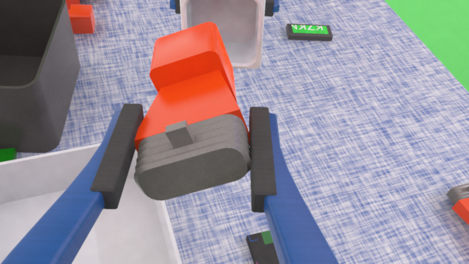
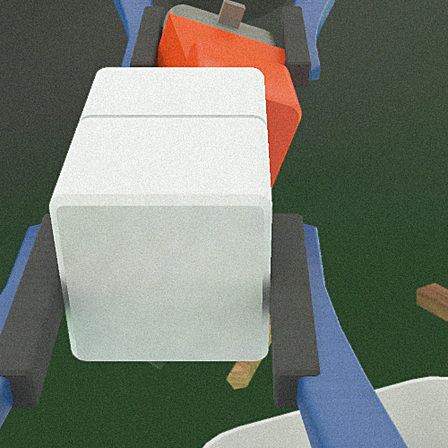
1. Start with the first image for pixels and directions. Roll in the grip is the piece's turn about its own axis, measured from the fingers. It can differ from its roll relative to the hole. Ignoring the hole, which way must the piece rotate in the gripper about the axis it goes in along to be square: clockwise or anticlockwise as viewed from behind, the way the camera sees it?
clockwise
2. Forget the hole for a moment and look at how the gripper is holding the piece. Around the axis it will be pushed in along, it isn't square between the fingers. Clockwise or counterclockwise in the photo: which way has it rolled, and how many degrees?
counterclockwise, 19 degrees
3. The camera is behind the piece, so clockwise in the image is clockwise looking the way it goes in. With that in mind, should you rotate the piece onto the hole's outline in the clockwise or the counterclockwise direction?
Rotate it in the clockwise direction.
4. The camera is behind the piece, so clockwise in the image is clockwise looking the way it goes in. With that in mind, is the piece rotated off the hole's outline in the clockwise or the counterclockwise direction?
It's rotated off in the counterclockwise direction.
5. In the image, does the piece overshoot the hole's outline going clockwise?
No.
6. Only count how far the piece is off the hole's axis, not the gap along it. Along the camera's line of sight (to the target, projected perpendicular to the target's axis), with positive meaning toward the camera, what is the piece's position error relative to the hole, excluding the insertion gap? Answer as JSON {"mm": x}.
{"mm": -6.5}
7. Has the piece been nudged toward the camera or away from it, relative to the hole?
Away from it
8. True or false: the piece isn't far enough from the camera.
False
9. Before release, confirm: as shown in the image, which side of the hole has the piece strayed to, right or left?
Left
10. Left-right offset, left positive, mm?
9.3 mm
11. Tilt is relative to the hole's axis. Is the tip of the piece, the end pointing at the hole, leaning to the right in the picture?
No
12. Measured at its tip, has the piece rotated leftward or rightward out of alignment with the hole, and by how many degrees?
Leftward, 4°
